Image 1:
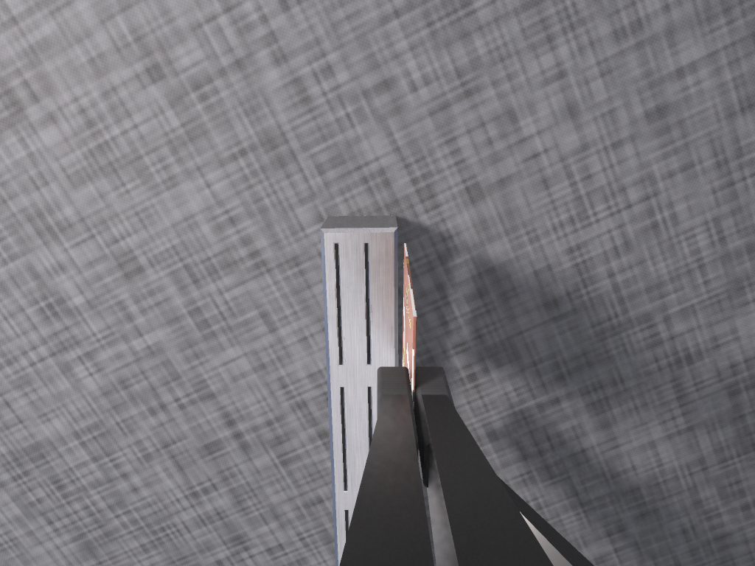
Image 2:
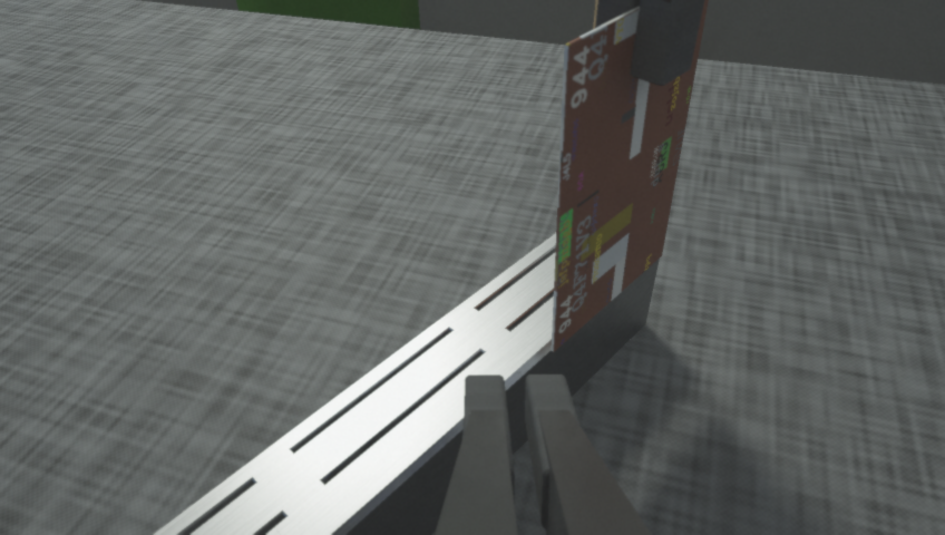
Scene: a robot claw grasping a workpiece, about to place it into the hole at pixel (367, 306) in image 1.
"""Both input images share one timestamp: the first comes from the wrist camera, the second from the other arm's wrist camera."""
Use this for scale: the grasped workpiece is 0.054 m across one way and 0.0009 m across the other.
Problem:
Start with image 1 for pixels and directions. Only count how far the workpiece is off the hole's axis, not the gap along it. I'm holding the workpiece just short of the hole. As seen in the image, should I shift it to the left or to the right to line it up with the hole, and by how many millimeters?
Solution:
To the left, 15.6 mm
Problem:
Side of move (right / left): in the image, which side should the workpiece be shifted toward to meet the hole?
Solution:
Left
